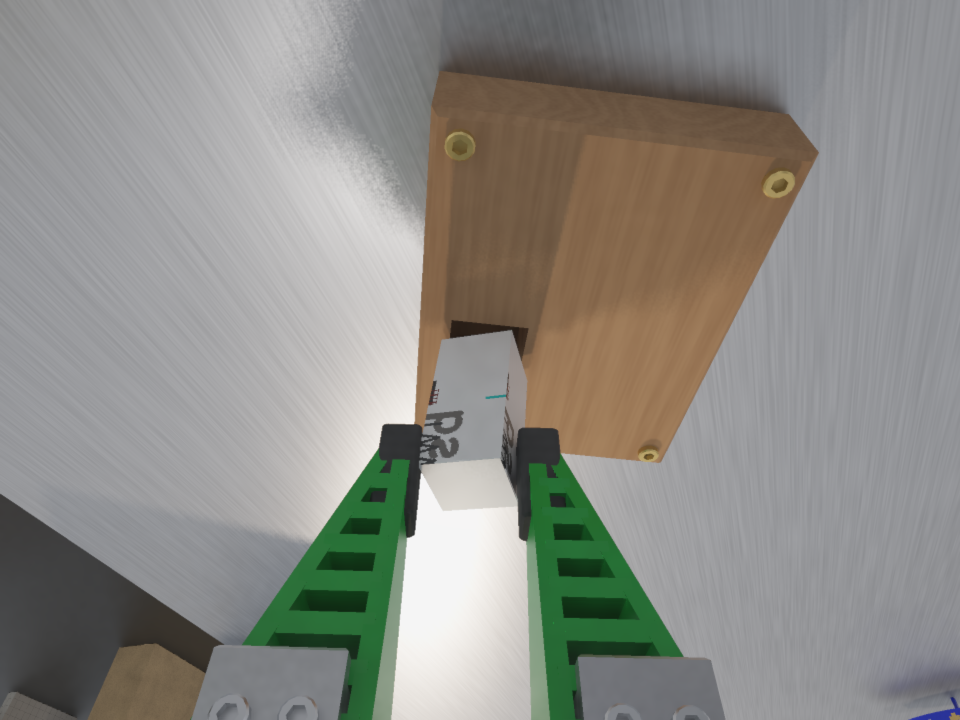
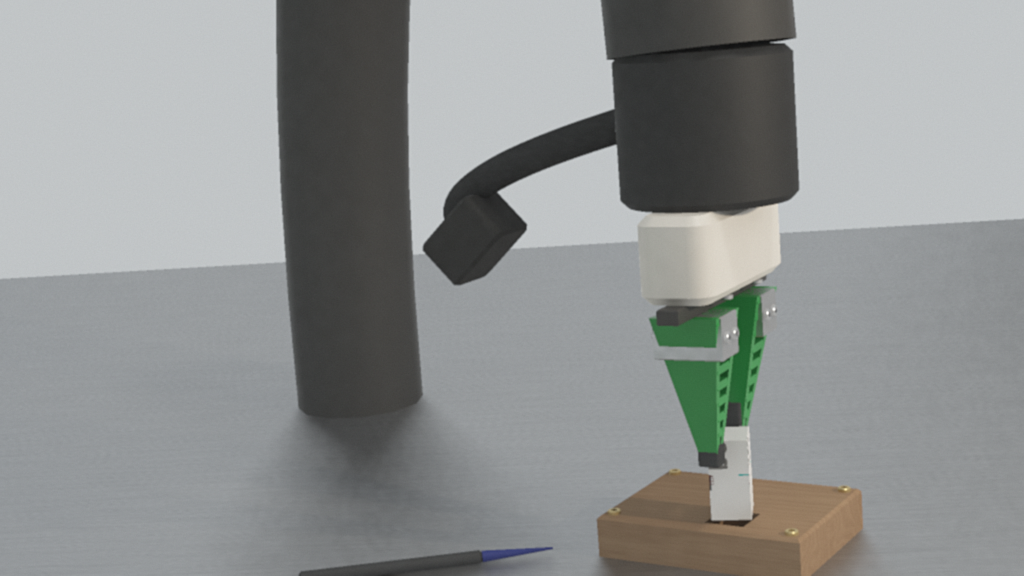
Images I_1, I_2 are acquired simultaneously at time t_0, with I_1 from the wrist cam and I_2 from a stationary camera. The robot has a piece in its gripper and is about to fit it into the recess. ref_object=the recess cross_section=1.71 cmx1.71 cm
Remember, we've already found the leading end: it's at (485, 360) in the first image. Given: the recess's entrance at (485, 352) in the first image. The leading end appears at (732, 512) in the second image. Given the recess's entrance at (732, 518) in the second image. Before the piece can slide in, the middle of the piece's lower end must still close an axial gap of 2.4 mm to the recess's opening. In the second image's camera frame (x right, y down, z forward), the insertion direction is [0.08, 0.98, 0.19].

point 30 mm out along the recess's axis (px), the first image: (481, 457)
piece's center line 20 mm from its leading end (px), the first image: (476, 428)
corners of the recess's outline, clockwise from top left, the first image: (451, 320), (528, 328), (517, 381), (446, 374)
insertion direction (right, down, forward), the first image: [0.04, -0.69, 0.72]
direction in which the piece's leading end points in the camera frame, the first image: [0.10, -0.70, 0.71]
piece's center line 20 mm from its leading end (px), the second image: (729, 466)
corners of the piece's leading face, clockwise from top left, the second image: (714, 505), (753, 504), (751, 520), (711, 520)
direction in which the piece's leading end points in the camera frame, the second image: [0.09, 0.97, 0.24]
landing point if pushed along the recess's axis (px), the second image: (733, 518)
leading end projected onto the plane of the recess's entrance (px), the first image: (485, 352)
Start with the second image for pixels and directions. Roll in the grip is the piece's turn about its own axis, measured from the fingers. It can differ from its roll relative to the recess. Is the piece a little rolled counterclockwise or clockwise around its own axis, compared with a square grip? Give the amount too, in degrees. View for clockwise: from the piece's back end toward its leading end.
17 deg counterclockwise
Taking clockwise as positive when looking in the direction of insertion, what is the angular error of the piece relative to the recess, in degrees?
-21°
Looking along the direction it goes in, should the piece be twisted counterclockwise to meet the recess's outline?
No.
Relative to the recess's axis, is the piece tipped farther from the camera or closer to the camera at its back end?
closer
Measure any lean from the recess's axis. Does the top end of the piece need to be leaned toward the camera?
No
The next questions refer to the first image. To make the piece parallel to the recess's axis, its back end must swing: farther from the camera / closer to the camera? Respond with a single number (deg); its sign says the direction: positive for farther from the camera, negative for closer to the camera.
-1
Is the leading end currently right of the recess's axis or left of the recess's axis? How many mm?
0 mm
